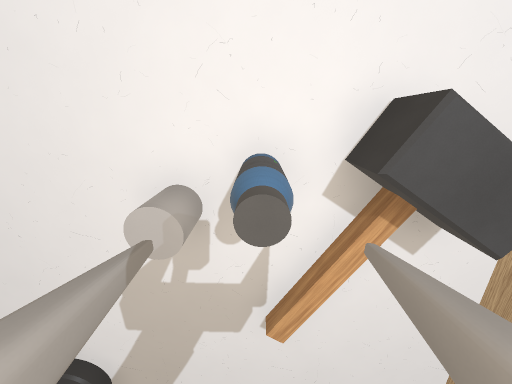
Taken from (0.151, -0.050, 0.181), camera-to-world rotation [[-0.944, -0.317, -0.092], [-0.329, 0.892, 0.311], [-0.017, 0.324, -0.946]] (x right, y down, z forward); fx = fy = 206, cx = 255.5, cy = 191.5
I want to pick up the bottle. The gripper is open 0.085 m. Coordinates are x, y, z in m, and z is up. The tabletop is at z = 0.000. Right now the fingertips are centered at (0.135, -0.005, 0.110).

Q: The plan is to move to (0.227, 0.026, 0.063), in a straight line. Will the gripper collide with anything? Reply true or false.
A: true

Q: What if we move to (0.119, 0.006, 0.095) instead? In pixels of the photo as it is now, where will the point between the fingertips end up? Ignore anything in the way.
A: (282, 257)

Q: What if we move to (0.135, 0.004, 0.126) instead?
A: (248, 297)

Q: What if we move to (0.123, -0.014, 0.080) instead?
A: (285, 207)

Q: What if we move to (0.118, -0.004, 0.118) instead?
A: (300, 275)

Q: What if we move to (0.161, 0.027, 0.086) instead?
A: (194, 255)

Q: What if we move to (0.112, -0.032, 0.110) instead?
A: (340, 206)

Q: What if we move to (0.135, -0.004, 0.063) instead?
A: (258, 204)
